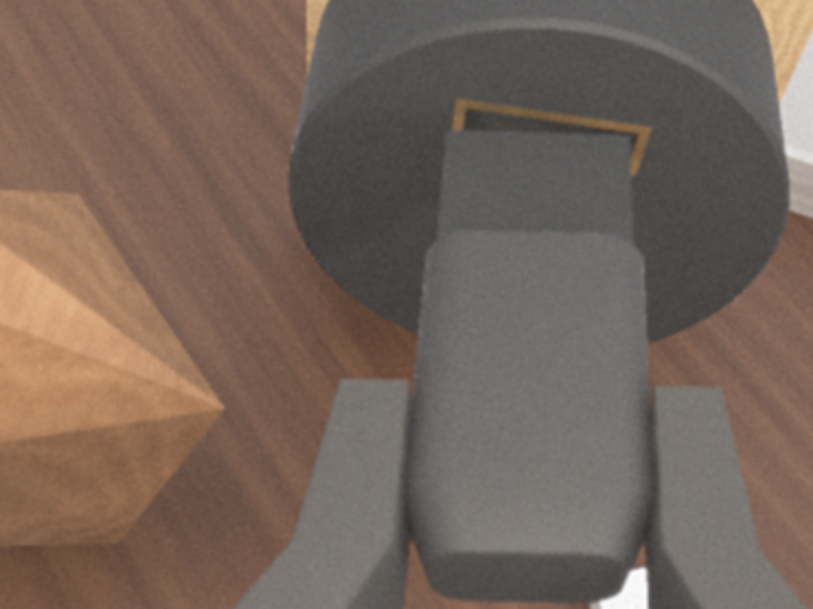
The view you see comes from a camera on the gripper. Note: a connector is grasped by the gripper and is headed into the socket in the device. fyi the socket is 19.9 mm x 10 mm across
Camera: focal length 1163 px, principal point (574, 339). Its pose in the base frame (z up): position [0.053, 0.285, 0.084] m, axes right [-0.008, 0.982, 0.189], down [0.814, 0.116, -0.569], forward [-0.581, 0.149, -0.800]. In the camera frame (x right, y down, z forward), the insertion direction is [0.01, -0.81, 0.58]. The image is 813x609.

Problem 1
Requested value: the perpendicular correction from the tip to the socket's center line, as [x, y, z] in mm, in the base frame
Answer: [0.0, 1.6, -5.1]

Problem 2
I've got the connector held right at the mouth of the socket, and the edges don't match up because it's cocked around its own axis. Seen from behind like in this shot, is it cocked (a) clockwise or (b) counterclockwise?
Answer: b

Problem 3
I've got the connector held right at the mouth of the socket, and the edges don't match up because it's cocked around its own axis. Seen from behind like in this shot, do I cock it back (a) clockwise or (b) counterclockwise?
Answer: a

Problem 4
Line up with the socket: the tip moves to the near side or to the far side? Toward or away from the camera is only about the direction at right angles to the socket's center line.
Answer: Far side

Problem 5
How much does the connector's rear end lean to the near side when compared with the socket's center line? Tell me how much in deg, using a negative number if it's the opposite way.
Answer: 1

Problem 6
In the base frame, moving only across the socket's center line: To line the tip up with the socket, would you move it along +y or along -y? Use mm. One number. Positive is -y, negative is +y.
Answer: -2

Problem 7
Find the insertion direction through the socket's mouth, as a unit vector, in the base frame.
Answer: [-1.00, 0.00, 0.00]

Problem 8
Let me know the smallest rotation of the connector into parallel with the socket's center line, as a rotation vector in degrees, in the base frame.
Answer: [0, 1, 0]
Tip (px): (537, 162)
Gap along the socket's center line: 7 mm
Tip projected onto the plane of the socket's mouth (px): (539, 117)
